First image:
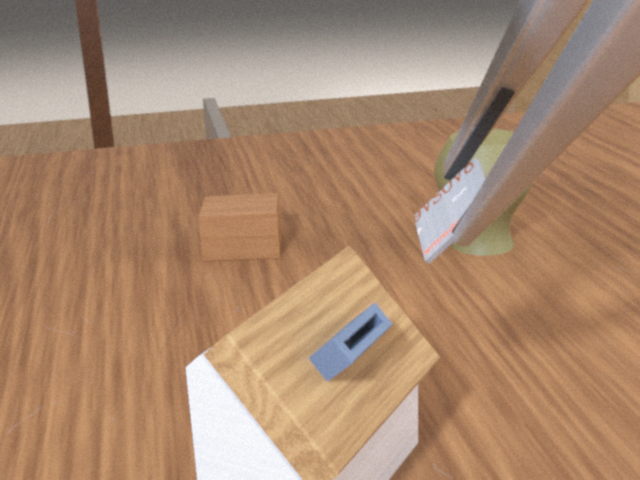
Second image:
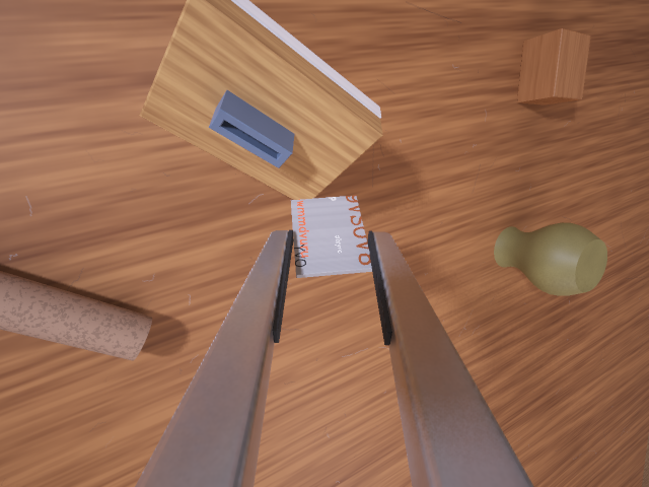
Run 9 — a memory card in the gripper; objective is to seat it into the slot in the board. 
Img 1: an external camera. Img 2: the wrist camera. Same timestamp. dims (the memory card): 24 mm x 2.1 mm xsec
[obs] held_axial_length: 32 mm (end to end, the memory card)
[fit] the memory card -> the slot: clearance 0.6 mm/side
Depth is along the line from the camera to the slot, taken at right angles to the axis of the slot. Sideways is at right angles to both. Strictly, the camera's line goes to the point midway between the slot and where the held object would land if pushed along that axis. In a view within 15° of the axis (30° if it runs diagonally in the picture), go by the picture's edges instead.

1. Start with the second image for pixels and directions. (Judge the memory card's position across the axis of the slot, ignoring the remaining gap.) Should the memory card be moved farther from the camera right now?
No
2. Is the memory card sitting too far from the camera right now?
Yes
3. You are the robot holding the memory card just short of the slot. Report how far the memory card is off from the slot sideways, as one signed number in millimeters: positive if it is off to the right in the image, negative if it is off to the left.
+30 mm
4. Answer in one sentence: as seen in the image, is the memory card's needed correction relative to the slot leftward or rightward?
Its needed correction is leftward.
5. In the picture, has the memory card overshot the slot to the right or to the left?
It has overshot to the right.
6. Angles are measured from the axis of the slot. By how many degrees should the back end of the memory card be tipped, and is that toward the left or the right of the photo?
7°, toward the left.
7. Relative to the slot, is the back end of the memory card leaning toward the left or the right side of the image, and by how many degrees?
Toward the right side, 7 degrees
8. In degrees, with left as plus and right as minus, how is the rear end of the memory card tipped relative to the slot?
-7°
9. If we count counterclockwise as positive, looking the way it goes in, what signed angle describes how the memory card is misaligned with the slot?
38°
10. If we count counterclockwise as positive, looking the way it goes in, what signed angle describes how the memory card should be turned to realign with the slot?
-38°
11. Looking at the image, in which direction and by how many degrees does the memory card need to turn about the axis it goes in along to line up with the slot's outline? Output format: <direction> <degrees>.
clockwise 38
